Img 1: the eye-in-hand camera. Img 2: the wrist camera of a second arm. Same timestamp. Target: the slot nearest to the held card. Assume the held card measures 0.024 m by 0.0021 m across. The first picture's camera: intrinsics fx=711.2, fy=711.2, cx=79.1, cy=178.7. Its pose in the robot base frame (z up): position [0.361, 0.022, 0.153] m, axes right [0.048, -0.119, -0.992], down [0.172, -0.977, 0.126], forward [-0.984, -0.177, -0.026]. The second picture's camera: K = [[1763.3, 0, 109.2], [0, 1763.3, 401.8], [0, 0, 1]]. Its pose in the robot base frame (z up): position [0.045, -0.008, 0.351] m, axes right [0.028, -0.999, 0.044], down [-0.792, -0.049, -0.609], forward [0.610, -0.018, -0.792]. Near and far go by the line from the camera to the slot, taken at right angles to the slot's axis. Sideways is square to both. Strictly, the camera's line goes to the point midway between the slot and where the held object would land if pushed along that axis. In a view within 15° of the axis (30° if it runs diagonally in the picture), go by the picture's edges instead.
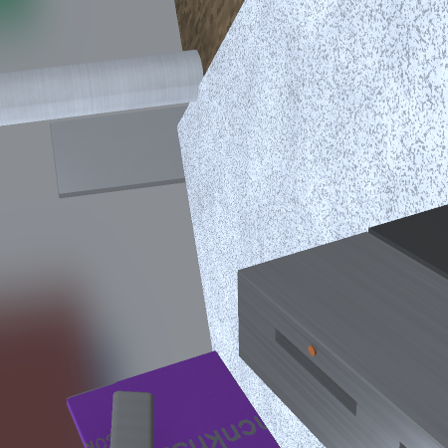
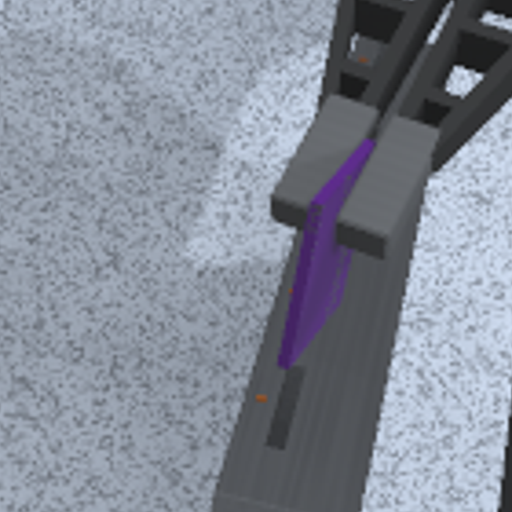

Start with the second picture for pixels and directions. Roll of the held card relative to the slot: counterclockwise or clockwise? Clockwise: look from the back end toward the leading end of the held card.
clockwise
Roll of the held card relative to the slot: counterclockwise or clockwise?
clockwise
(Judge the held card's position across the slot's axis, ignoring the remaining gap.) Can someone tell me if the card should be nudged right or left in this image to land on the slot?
It should be nudged left.
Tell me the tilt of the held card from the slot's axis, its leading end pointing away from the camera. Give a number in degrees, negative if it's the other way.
1
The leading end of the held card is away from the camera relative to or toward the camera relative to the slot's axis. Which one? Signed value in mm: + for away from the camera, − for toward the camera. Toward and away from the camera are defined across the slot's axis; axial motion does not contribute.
0.7
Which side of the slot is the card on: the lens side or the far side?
the far side
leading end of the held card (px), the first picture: [246, 400]
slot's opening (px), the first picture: [312, 368]
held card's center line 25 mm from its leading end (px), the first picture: [125, 442]
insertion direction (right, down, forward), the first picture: [0.94, -0.23, 0.27]
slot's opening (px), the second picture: [286, 405]
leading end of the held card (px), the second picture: [309, 333]
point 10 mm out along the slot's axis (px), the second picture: [296, 359]
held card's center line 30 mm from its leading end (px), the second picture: [342, 181]
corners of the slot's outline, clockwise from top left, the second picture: [288, 363], [306, 367], [284, 450], [264, 445]
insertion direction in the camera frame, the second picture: [-0.11, 0.79, 0.60]
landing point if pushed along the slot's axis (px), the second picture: [293, 404]
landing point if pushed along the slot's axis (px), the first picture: [314, 376]
